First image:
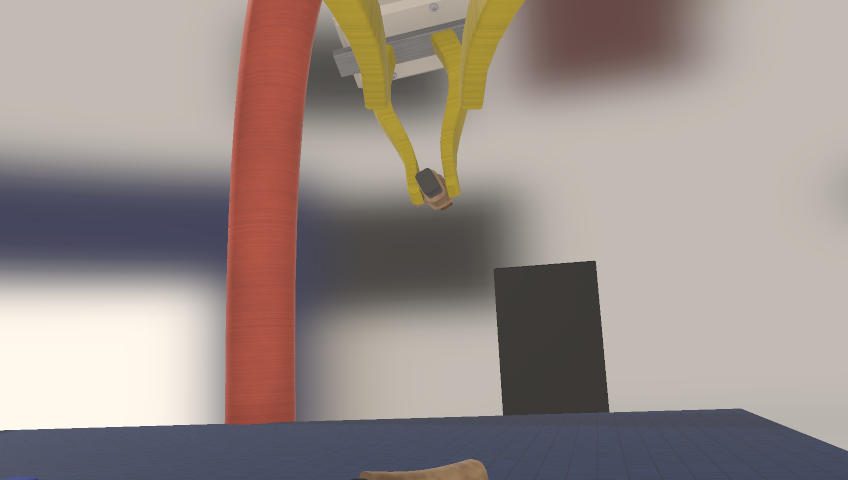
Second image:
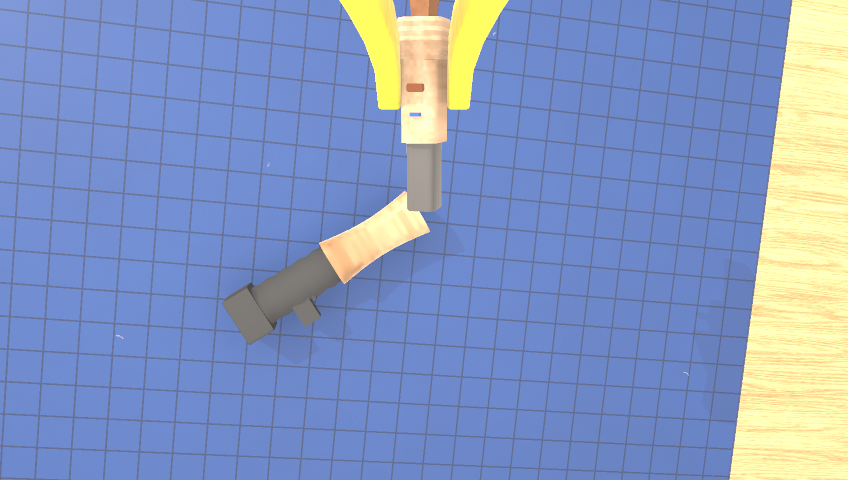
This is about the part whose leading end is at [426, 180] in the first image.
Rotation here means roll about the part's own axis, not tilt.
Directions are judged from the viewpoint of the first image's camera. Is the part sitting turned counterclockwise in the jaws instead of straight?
Yes

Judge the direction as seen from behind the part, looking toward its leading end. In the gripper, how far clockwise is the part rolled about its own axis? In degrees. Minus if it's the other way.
16.8

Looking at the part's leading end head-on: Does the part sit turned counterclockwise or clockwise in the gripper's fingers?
Counterclockwise
